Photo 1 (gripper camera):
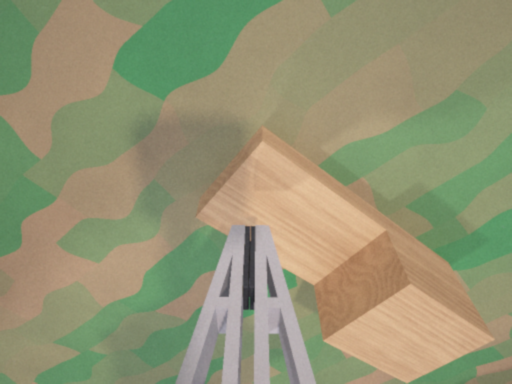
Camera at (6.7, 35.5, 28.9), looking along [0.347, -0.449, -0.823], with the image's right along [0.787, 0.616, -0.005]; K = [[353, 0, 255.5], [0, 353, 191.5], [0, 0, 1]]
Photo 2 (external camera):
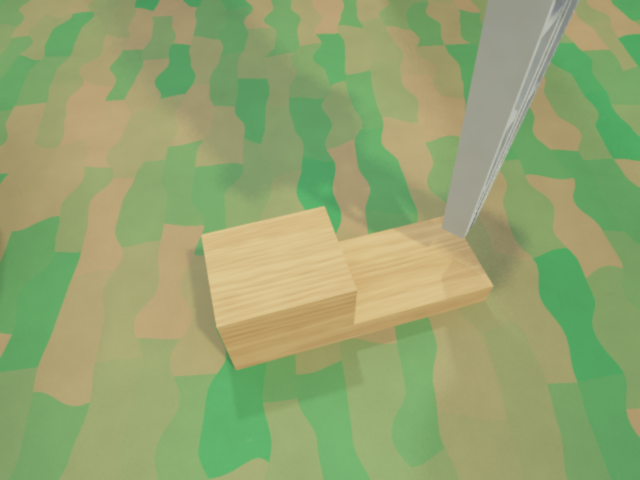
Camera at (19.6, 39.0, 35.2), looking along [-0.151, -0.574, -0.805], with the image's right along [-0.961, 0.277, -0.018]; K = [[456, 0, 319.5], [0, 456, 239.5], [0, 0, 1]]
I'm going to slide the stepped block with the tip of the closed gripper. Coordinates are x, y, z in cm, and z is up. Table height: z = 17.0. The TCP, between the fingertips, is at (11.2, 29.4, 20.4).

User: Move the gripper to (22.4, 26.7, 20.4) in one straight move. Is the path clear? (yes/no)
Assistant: no

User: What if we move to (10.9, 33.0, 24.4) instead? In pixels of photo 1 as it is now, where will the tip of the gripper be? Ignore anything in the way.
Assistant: (361, 257)

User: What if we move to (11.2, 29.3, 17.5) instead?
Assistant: (250, 187)

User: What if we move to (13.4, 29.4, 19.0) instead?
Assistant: (298, 238)

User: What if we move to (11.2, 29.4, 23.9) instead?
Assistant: (247, 332)

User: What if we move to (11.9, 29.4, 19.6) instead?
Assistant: (267, 230)
